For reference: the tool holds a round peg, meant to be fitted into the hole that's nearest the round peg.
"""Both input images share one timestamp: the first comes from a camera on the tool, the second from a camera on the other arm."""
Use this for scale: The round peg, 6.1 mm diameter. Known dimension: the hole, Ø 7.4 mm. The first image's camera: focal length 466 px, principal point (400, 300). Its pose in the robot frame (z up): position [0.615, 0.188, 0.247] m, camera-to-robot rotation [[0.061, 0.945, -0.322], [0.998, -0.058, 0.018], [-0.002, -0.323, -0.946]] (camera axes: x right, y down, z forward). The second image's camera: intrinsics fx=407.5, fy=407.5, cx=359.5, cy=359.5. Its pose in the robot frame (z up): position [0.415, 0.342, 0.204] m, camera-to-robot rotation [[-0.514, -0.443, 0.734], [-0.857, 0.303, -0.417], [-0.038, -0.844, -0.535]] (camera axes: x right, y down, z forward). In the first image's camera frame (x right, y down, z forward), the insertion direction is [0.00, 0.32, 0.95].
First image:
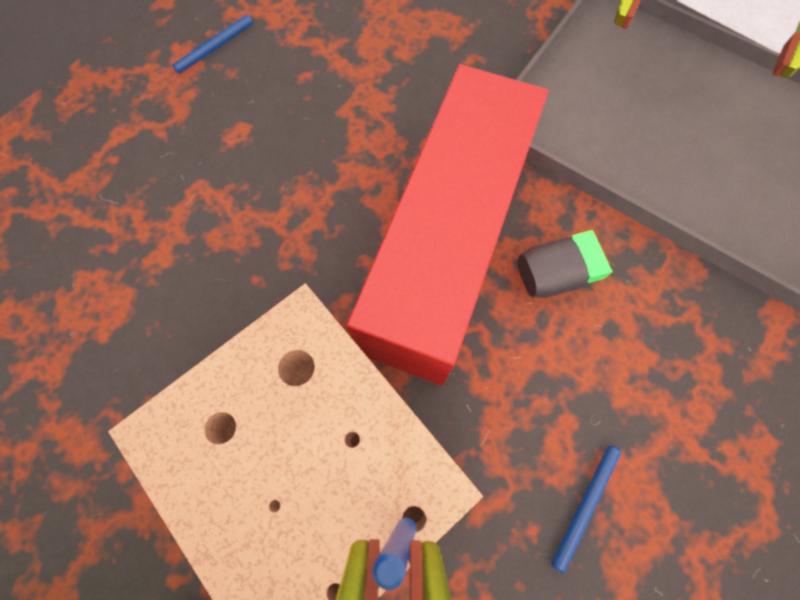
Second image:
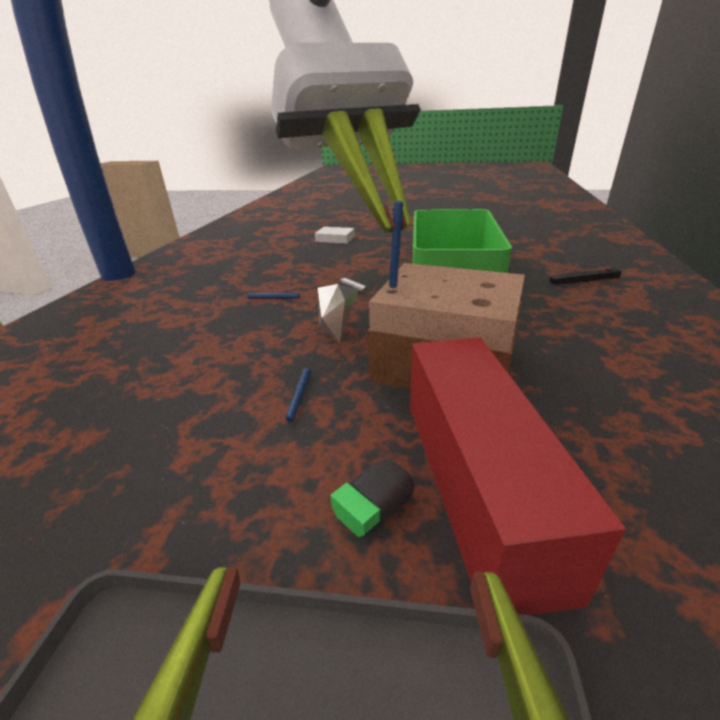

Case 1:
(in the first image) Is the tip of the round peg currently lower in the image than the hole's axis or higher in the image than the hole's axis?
Lower
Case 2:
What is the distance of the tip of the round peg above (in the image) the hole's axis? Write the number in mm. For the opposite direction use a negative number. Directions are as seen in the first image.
-2
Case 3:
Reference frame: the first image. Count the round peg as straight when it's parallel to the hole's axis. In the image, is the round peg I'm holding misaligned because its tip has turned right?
Yes
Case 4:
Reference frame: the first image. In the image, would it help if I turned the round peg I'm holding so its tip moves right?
No
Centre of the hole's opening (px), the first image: (414, 519)
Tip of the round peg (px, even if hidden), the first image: (406, 528)
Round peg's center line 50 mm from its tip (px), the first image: (391, 564)
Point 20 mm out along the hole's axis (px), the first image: (416, 528)
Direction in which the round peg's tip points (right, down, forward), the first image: [0.07, 0.32, 0.94]
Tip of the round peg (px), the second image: (393, 287)
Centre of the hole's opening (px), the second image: (391, 291)
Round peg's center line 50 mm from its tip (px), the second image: (398, 212)
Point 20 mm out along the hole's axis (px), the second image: (391, 263)
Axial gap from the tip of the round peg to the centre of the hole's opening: 2 mm
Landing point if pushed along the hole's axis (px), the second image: (393, 289)
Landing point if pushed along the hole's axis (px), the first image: (406, 527)
